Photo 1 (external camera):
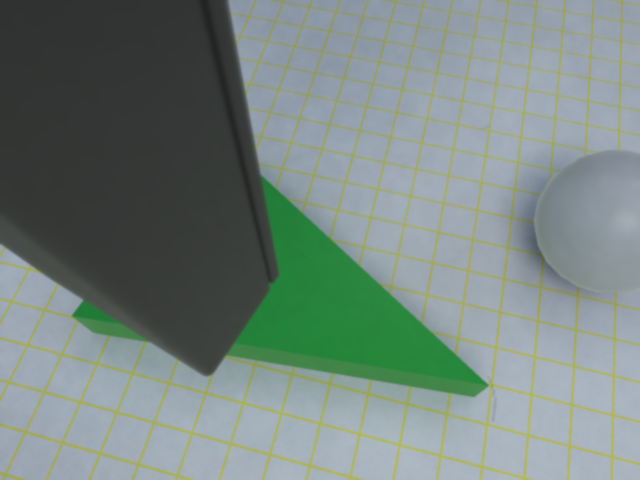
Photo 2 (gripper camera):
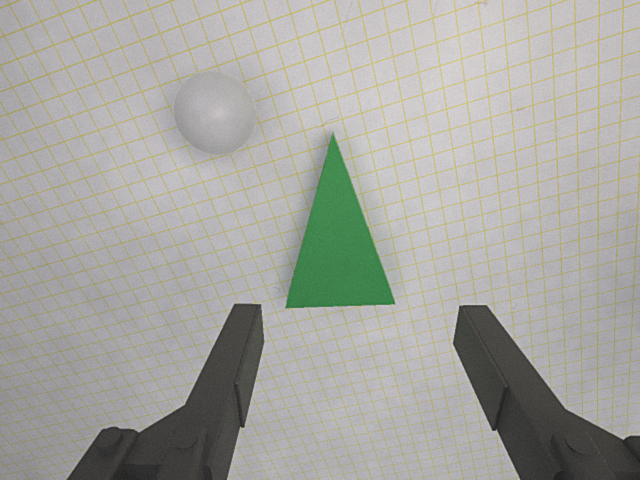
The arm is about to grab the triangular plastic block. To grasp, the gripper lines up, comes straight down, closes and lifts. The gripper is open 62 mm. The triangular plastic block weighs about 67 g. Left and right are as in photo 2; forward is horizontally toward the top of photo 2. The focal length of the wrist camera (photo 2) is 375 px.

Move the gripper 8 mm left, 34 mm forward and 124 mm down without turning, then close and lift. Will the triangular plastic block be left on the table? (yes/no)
no

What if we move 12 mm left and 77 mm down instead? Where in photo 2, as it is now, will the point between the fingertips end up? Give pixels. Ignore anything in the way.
(323, 230)

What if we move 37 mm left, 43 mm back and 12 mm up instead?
(246, 448)
